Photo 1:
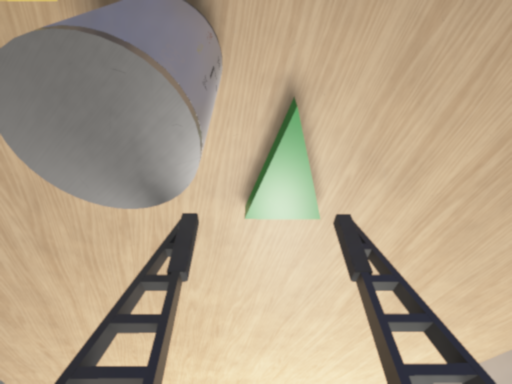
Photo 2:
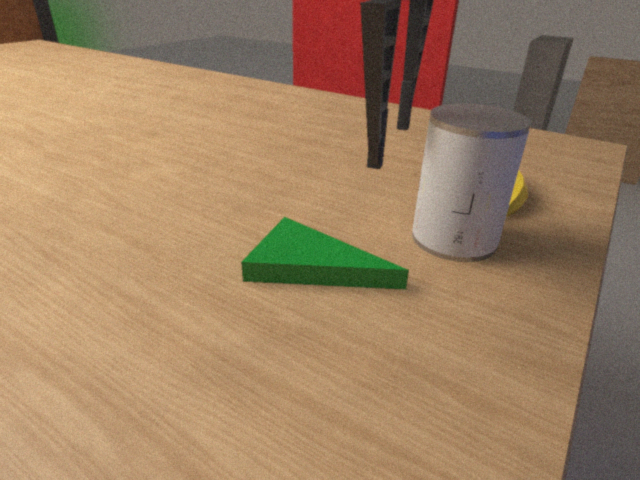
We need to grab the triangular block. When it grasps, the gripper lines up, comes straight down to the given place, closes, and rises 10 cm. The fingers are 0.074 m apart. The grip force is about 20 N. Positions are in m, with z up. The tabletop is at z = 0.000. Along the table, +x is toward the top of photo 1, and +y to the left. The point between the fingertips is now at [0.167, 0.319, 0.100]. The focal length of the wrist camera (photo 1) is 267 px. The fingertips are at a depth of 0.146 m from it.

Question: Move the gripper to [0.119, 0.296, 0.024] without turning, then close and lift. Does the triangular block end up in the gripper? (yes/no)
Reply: no
